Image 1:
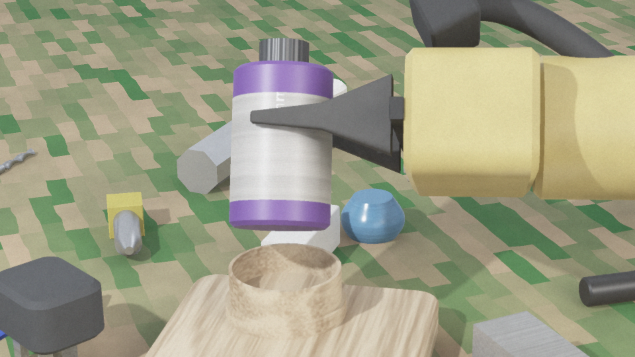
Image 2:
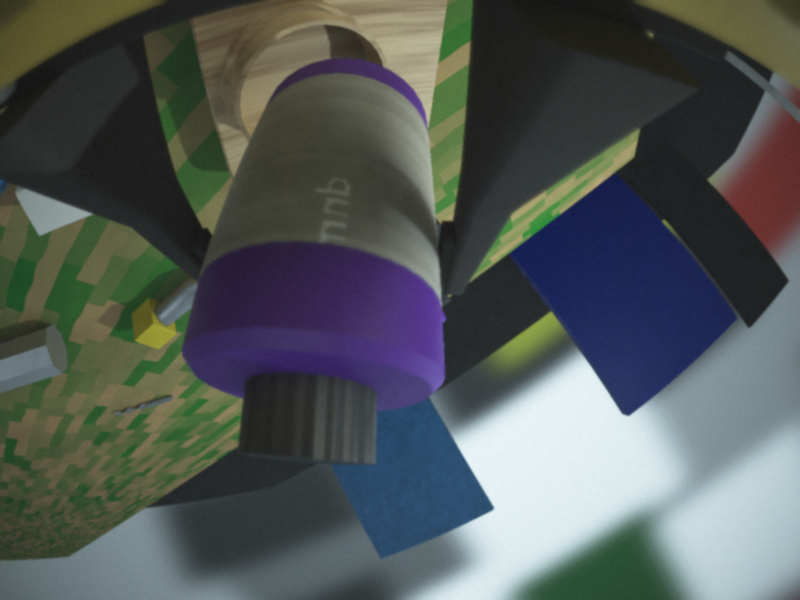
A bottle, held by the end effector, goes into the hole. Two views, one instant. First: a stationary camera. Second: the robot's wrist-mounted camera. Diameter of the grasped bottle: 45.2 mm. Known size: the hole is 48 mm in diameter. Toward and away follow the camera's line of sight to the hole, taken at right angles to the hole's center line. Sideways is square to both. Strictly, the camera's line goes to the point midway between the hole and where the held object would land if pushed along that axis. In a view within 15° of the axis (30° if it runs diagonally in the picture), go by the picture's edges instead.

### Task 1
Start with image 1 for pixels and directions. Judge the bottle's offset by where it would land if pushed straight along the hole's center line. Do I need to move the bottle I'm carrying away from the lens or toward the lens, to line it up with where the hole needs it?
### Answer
I need to move it away from the lens.

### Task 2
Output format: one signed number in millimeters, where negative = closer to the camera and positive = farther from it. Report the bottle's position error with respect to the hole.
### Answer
-1.6

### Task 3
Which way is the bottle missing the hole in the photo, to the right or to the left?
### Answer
It's missing it to the left.

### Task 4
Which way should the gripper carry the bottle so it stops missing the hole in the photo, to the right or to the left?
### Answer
It should carry it to the right.

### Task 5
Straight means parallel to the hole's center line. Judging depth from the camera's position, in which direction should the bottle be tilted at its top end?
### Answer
Toward the camera's position

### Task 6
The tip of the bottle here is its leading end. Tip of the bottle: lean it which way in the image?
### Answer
Right

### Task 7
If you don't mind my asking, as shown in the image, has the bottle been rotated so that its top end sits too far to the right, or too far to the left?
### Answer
Its top end sits 3° too far to the right.
